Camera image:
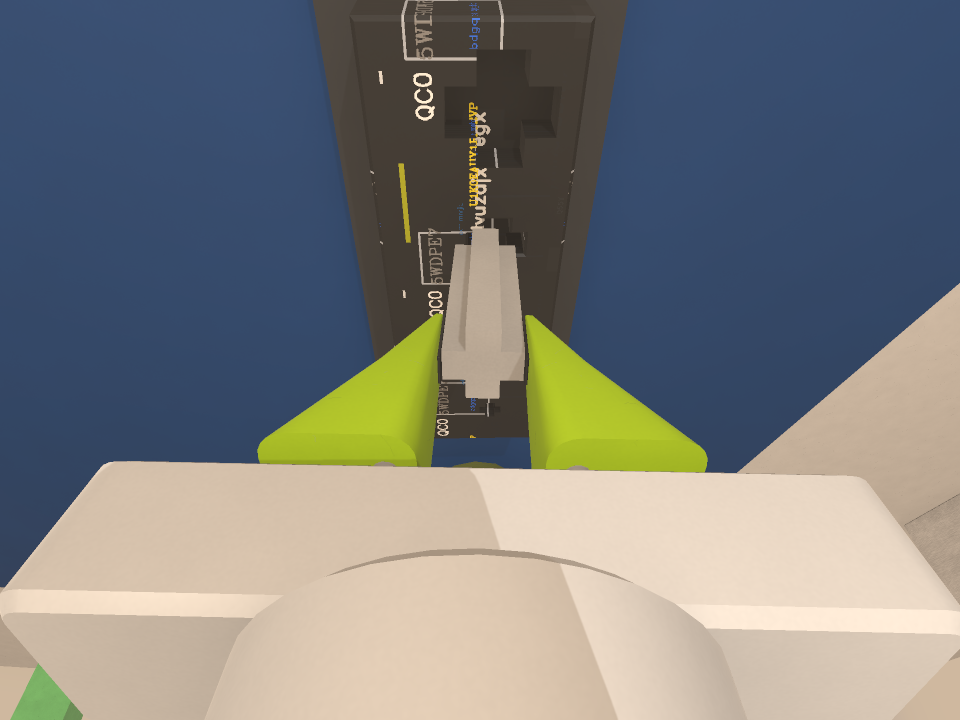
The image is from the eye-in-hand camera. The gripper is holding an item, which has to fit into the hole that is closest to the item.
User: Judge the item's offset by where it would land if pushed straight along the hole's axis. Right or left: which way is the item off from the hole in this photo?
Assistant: It's off to the left.
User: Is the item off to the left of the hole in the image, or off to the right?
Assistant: It's off to the left.
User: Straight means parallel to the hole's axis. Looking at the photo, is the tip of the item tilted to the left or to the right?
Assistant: To the right.
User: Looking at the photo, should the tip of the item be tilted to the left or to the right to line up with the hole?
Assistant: To the left.
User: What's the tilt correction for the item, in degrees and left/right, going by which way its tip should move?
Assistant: 2° left
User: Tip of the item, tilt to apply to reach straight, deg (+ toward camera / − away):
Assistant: 11°
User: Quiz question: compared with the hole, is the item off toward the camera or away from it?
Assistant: Toward it
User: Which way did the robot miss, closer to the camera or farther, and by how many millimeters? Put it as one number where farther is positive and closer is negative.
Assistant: -5.8 mm
